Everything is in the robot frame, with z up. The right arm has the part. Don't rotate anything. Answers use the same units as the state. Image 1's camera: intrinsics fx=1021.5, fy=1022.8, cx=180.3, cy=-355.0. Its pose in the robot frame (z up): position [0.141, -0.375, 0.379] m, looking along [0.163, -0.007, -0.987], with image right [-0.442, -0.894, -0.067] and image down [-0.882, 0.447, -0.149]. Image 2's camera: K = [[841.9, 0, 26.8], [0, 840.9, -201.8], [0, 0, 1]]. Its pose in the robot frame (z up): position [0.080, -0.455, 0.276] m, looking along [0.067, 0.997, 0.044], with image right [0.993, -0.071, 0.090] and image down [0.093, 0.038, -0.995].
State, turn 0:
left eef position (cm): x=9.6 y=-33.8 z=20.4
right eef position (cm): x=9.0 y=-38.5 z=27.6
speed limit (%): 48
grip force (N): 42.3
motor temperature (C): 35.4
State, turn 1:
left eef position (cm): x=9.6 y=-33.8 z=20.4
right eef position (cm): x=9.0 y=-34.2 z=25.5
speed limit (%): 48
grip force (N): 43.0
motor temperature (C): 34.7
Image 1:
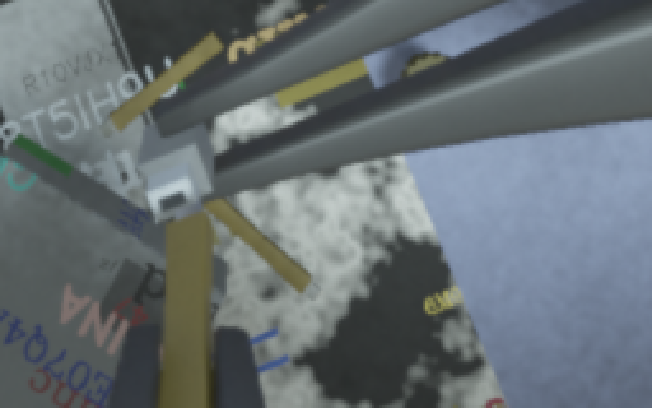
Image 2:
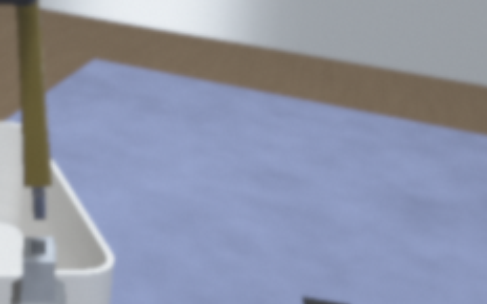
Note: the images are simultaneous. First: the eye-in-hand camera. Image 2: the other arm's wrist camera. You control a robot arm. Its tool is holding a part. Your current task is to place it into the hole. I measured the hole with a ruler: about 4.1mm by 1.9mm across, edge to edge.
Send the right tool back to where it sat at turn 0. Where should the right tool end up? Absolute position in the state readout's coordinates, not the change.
x=9.0 y=-38.5 z=27.6
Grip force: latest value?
43.0 N
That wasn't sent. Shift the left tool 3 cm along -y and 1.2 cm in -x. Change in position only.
x=-1.2 y=-3.0 z=0.0
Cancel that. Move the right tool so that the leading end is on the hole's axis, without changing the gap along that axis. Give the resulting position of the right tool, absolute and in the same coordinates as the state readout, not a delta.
x=9.0 y=-33.9 z=25.5
